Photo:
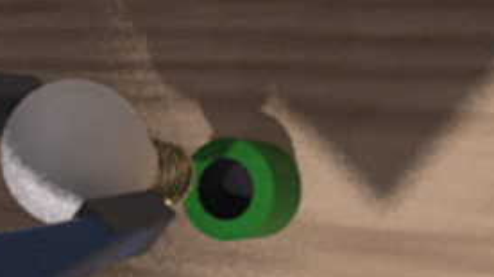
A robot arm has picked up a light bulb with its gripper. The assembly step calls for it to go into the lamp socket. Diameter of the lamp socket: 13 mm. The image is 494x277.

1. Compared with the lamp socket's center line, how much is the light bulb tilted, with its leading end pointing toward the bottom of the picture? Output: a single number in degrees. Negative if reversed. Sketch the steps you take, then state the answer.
Leading end at [170, 175]
30 mm back along its center line: [60, 150]
If it were straight, that would be at [76, 172]
The difference has a component of 22.0 px toward the top of the picture
At about 6.25 px/mm, that's 22.0 / 6.25 = 3.5 mm
Its tail end leans asin(3.5 / 30) = 7° that way, so its leading end points toward the bottom of the picture
Answer: 7
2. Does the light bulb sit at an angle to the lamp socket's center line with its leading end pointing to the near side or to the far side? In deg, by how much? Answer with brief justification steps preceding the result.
If it were straight, the light bulb would be seen about 30° from end-on
It's seen about 38° from end-on
Its tail end leans 38 - 30 = 8° to the far side, so its leading end points to the near side
Answer: Near side, 8 deg
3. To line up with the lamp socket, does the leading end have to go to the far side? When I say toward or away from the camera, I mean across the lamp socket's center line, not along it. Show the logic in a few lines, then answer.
Leading end at [170, 175], lamp socket at [225, 189]
Gap along the axis ≈ 18.2 mm
Pushed straight in, it lands at [215, 176]
Its miss has a component of 10.2 px to the far side
Scale that way ≈ 4.35 px/mm
Offset = 10.2 / 4.35 = 2.3 mm
Answer: No
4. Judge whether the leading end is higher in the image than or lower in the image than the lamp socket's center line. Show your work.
Leading end at [170, 175], lamp socket at [225, 189]
Gap along the axis ≈ 18.2 mm
Pushed straight in, it lands at [215, 176]
Its miss has a component of 12.3 px toward the top of the picture
Scale that way ≈ 4.88 px/mm
Offset = 12.3 / 4.88 = 2.5 mm
Answer: Higher
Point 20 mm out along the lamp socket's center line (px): [176, 189]
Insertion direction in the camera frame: [0.38, 0.02, 0.92]
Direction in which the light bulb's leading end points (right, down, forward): [0.49, 0.14, 0.86]
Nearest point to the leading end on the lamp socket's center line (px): [181, 189]
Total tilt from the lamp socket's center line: 10 deg
